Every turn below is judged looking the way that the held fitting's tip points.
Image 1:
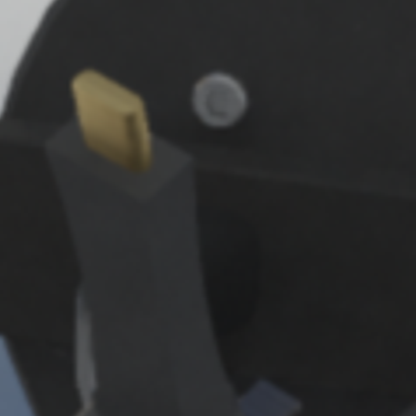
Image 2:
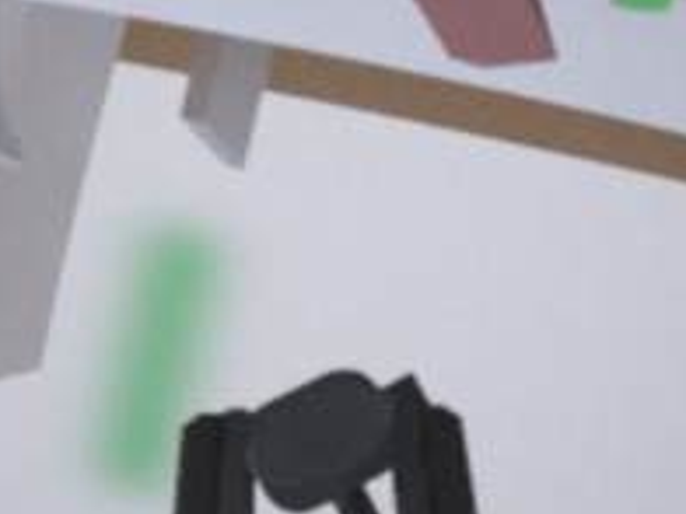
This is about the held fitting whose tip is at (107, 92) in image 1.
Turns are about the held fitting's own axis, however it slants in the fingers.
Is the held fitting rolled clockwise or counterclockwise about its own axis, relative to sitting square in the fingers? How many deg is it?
Counterclockwise, 25°

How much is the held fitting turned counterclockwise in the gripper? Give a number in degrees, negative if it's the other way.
25
